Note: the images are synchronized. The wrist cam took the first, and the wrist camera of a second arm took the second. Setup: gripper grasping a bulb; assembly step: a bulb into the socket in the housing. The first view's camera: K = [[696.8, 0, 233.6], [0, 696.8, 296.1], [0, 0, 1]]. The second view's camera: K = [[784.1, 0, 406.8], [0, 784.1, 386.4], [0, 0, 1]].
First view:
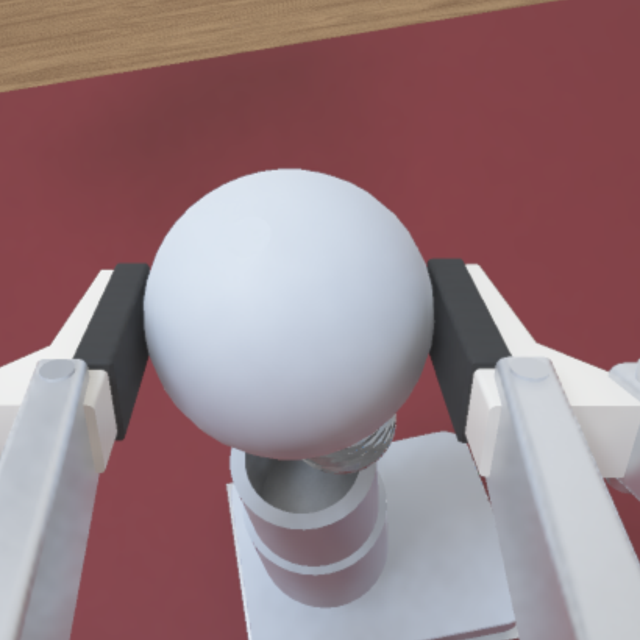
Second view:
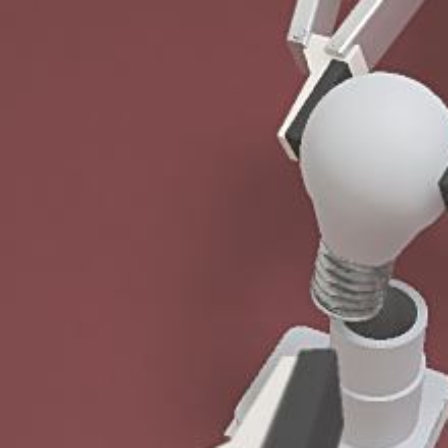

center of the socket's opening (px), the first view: (301, 456)
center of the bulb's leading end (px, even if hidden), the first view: (341, 421)
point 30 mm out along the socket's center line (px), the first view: (286, 393)
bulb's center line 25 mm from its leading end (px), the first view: (321, 381)
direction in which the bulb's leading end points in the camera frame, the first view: [0.29, 0.47, 0.83]
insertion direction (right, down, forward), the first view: [0.18, 0.60, 0.78]
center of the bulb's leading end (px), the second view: (346, 298)
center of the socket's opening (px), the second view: (378, 310)
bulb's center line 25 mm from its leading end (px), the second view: (360, 240)
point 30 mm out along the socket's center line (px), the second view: (383, 245)
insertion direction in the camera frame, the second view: [-0.08, 0.63, 0.78]
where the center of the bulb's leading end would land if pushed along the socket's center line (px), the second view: (345, 308)
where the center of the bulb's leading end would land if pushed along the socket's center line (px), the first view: (342, 432)

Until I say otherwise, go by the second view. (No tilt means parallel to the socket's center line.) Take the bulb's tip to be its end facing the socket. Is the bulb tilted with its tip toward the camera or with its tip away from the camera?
It's tilted 4° with its tip toward the camera.

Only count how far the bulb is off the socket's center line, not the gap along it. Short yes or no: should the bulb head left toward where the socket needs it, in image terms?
No

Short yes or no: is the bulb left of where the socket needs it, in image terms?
Yes

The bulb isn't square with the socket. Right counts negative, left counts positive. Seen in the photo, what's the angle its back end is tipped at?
-10°

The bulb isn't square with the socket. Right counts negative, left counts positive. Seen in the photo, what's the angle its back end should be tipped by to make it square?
10°

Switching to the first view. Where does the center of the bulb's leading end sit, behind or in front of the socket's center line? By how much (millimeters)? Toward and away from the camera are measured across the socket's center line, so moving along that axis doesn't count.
behind, 4.5 mm

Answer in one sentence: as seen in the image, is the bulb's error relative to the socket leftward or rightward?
Its error is rightward.

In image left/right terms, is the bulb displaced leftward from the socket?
No
